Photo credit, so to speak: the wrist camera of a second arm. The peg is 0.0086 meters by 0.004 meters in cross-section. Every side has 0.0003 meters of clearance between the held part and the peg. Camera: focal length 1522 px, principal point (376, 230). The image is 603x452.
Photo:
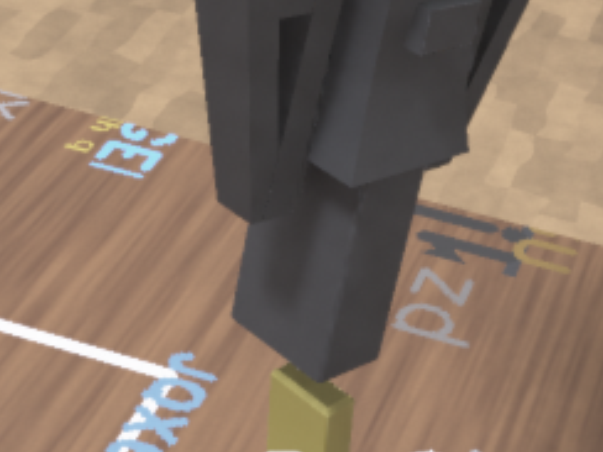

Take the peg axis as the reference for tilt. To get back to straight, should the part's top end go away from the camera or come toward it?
Toward

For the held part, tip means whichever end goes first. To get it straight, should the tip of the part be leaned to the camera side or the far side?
Lean it 7° to the far side.

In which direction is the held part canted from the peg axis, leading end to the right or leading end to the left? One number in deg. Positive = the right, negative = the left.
-7

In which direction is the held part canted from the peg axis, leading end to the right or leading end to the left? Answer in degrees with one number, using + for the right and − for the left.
-7

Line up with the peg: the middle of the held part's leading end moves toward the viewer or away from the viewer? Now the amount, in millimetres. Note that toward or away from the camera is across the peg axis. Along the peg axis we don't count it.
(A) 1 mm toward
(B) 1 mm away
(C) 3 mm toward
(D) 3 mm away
A

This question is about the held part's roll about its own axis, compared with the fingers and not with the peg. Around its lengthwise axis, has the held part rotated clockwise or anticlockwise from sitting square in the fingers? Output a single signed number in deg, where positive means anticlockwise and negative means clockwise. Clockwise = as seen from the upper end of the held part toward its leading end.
0

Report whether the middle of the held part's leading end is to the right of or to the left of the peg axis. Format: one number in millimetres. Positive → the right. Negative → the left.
-1

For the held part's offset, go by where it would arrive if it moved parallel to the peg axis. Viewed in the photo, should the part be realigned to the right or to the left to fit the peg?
Right
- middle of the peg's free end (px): (312, 382)
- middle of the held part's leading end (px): (303, 339)
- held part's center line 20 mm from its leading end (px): (341, 163)
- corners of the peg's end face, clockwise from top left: (274, 369), (298, 355), (351, 395), (327, 410)
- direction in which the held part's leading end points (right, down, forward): [-0.20, 0.86, 0.48]
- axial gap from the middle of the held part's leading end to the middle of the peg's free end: 5 mm
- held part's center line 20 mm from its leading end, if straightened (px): (315, 174)
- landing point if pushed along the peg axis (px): (301, 374)
